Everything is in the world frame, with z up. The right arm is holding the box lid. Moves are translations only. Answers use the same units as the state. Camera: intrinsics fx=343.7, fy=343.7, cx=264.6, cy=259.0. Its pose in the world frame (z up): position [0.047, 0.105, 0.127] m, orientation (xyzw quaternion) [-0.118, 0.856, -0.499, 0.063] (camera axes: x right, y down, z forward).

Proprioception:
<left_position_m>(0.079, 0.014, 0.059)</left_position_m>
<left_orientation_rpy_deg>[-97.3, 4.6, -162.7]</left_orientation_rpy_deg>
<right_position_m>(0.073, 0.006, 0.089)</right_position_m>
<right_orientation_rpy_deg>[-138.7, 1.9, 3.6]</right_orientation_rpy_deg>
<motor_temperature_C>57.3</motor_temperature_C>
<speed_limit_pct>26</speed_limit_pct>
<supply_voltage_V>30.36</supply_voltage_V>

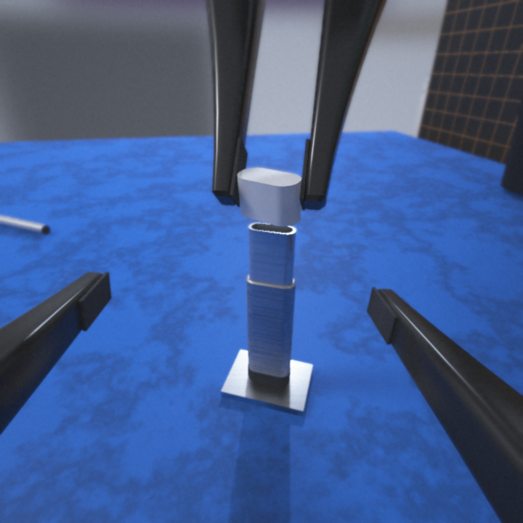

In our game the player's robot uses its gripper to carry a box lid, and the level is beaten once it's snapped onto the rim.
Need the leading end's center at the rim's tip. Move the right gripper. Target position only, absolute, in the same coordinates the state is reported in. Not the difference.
(0.073, 0.001, 0.082)

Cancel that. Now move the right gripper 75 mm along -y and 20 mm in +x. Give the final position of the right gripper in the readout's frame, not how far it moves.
(0.093, -0.069, 0.089)
